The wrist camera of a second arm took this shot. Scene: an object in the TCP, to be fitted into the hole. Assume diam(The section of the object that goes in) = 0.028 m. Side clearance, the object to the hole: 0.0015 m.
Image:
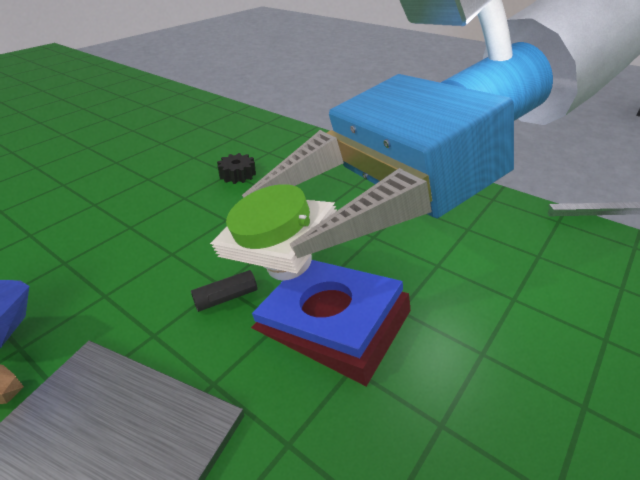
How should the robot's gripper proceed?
Tilt the object's rear end 8 deg right and 4 deg farther from the camera, pivoting on its tip. Shift the object 16 mm right and 23 mm closer to the camera. Then guide it straight in.
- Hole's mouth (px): (325, 298)
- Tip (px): (290, 264)
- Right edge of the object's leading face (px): (310, 257)
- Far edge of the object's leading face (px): (287, 251)
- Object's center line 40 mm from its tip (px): (267, 212)
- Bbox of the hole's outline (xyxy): [299, 281, 352, 317]
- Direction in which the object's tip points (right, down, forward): [0.28, 0.75, 0.60]
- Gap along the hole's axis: 13 mm
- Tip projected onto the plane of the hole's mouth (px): (294, 280)
